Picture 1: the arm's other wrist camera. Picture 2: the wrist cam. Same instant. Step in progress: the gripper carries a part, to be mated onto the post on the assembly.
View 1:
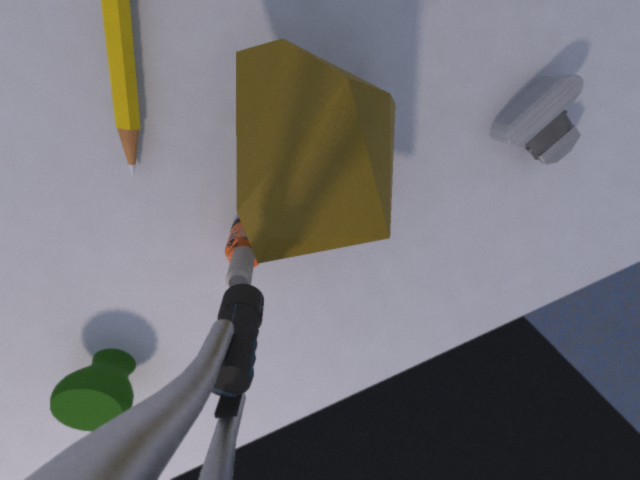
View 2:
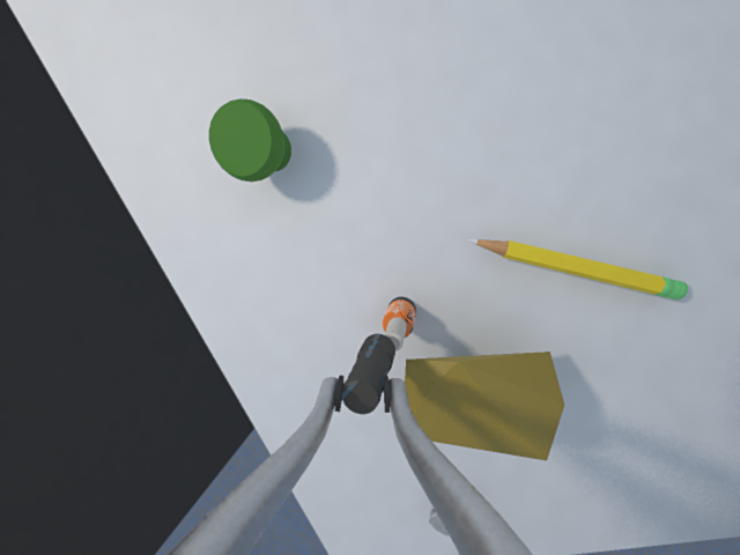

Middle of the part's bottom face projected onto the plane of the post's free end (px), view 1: x=244, y=293
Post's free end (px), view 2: x=392, y=343
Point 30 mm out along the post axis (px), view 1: x=227, y=333
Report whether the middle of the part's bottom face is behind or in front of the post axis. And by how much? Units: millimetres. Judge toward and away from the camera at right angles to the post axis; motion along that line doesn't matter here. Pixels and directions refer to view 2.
3.3 mm behind
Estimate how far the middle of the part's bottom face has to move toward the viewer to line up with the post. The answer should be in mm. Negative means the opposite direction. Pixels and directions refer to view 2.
3.3
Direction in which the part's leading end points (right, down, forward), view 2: [0.21, -0.22, 0.95]
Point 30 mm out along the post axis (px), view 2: x=382, y=376
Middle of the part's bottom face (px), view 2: x=379, y=349
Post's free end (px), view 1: x=238, y=282
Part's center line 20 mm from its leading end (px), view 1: x=237, y=334
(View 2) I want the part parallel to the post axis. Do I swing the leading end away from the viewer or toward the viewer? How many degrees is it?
1 deg toward
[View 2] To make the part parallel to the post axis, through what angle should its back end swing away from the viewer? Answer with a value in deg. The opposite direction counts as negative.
1
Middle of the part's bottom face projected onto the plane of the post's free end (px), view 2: x=380, y=345
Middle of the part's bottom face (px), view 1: x=243, y=299
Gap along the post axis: 4.1 mm
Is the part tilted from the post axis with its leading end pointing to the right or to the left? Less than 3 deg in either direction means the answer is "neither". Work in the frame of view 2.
neither
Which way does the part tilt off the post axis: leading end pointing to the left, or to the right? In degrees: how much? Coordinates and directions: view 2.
1 deg right
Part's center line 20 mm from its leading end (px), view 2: x=370, y=369
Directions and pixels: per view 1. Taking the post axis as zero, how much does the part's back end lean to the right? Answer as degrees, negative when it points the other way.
-1
